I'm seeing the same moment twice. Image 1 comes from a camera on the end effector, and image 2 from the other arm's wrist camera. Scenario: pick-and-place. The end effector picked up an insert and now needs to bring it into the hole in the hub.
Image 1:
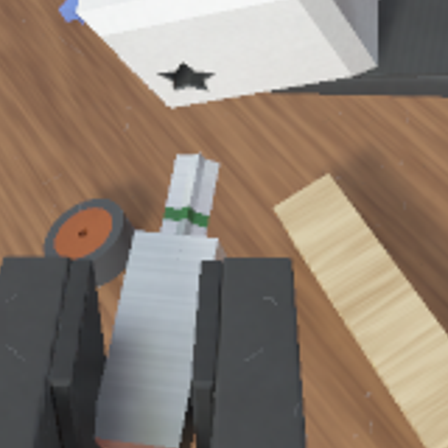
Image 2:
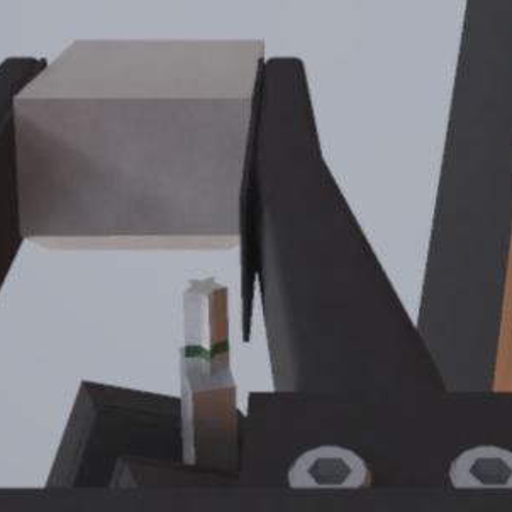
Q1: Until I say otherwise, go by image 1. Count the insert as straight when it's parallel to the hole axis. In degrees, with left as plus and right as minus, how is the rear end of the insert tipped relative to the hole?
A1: +5.3°

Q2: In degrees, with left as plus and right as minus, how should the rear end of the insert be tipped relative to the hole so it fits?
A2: -5.3°

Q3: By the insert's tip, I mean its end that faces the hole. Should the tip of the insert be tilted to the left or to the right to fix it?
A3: The tip should be tilted to the left.

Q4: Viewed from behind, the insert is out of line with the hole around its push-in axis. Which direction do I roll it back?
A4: Counterclockwise

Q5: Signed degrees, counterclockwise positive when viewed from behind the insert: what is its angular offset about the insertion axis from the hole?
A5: -14.7

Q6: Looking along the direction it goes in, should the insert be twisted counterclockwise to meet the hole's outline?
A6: Yes.

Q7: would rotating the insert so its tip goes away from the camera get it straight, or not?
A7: yes

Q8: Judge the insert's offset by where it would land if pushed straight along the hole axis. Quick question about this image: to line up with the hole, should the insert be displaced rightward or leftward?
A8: It should be displaced leftward.

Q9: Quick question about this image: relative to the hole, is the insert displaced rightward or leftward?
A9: It's displaced rightward.

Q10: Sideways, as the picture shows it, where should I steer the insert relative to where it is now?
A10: Further left
